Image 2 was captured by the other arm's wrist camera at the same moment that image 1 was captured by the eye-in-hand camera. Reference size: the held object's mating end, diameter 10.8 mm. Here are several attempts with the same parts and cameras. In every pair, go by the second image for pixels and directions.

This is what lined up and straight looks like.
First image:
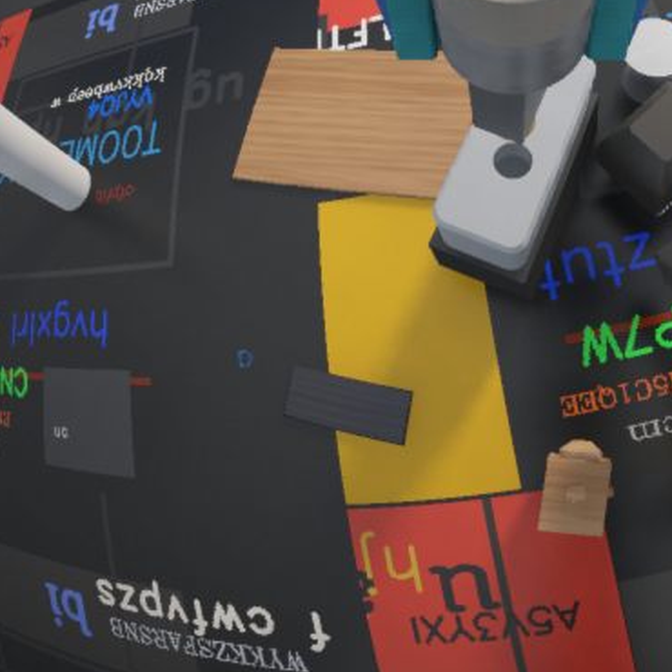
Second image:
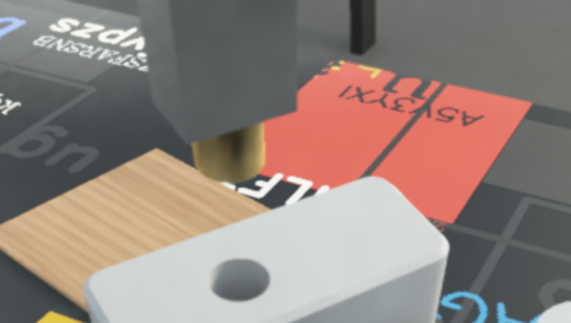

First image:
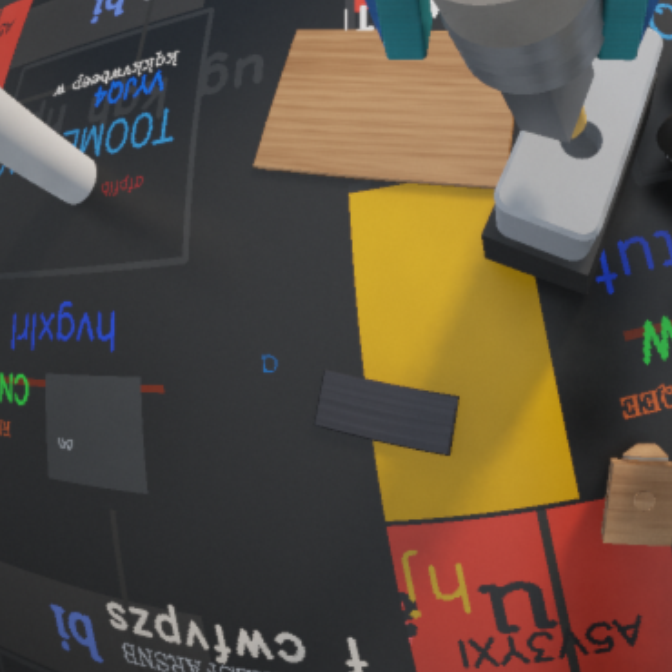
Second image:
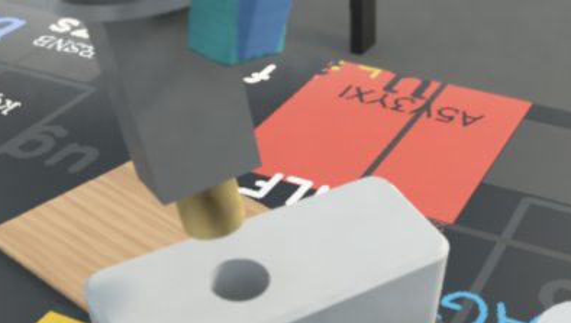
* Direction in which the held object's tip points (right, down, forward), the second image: [0.10, 0.74, 0.67]

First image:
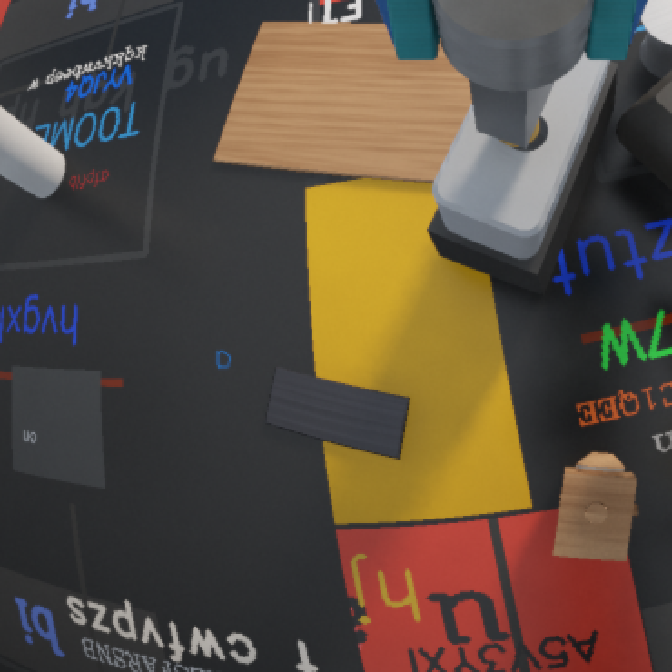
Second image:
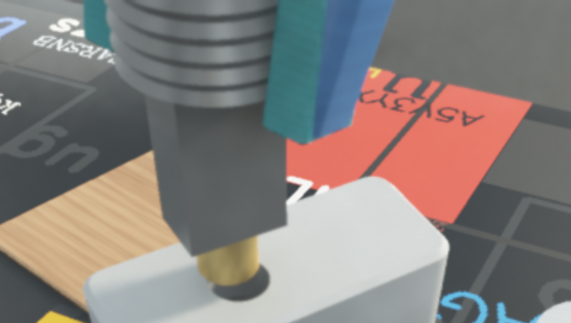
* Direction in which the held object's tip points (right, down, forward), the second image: [-0.09, 0.68, 0.73]
